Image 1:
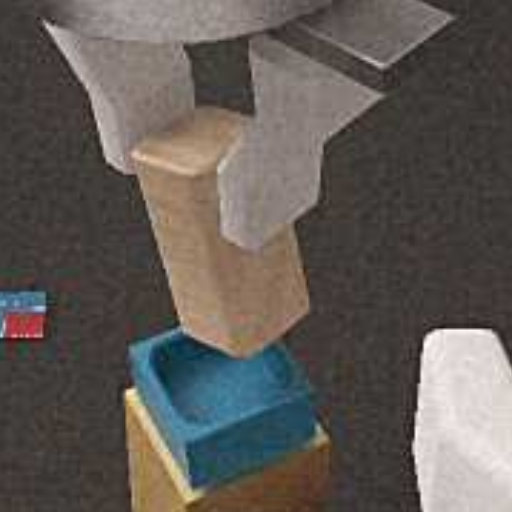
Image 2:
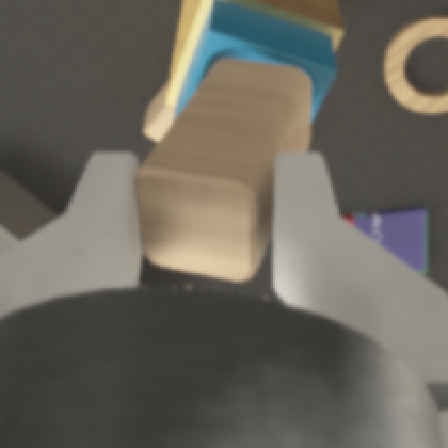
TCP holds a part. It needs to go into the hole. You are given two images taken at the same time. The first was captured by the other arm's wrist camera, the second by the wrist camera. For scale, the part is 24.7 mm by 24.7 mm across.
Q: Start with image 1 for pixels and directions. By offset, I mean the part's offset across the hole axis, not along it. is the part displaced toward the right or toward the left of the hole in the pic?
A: toward the right

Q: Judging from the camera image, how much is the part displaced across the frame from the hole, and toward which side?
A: 8 mm toward the right

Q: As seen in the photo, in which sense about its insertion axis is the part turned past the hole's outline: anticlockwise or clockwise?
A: anticlockwise

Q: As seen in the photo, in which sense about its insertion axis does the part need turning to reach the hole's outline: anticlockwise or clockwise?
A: clockwise

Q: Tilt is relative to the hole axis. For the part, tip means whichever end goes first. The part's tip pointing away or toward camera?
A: toward

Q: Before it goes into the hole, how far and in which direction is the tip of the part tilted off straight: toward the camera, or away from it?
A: 13° toward the camera

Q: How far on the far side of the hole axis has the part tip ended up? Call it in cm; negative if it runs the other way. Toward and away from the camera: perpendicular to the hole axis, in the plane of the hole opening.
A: 0.3

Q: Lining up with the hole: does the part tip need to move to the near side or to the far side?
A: near side
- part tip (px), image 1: [247, 320]
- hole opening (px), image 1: [219, 367]
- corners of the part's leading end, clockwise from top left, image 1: [181, 331], [247, 284], [313, 309], [246, 361]
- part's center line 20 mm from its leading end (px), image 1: [229, 250]
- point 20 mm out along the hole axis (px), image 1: [213, 311]
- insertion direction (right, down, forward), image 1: [0.04, 0.65, 0.76]
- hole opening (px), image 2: [251, 104]
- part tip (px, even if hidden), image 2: [262, 106]
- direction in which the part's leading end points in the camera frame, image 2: [0.26, -0.54, 0.80]
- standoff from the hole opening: 1.3 cm
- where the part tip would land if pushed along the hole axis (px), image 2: [262, 79]
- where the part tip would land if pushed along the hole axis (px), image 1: [249, 355]
